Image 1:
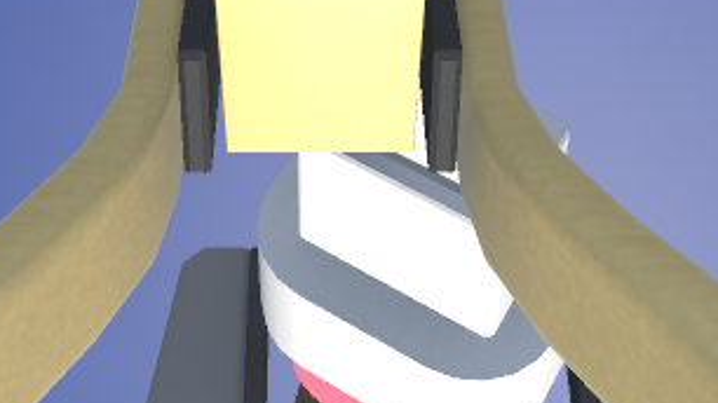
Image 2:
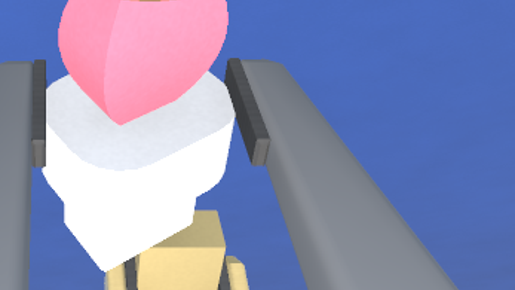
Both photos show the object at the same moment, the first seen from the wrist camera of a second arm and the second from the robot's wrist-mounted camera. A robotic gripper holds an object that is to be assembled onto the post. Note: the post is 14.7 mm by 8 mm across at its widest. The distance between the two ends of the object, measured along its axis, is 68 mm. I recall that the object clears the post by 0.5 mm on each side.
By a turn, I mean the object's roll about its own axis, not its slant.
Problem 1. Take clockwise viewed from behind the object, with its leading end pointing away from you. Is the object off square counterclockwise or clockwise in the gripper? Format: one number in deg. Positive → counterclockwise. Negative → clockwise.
32
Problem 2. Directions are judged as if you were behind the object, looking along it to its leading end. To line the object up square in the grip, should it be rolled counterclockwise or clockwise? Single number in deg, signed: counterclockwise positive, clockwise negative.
-32
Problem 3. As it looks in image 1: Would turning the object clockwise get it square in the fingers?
no
